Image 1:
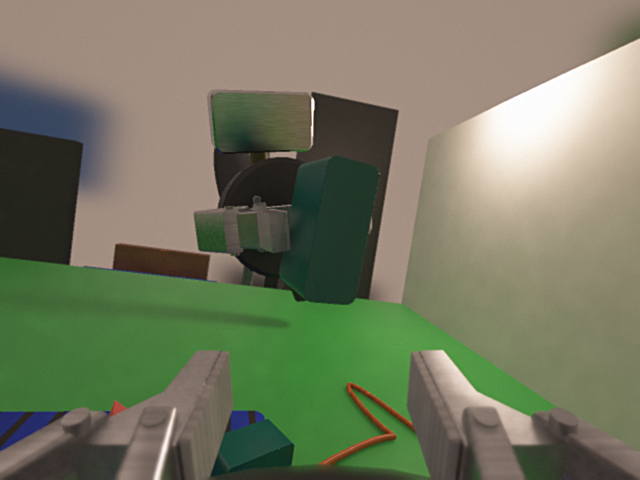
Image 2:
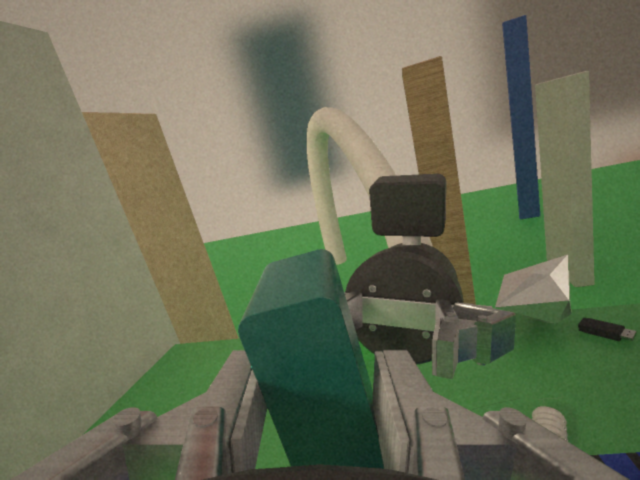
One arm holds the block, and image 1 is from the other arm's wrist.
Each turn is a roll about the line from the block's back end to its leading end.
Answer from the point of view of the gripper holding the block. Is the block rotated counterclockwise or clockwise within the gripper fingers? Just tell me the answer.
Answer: counterclockwise
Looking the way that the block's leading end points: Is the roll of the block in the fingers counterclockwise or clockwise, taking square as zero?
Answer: counterclockwise
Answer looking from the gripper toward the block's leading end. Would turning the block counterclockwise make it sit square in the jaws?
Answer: no
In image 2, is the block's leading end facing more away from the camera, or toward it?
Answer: away
